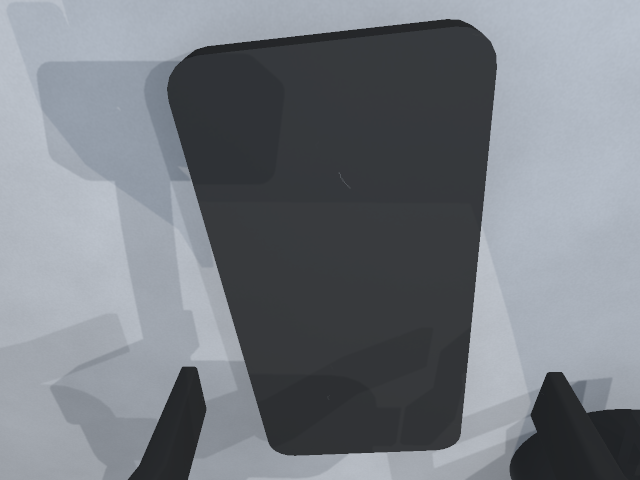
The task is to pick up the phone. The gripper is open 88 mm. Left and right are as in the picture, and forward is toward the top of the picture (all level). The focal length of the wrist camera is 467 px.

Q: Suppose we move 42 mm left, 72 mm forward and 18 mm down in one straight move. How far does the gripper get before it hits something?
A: All the way

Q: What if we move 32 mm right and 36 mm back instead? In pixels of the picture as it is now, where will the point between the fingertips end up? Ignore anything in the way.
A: (468, 469)
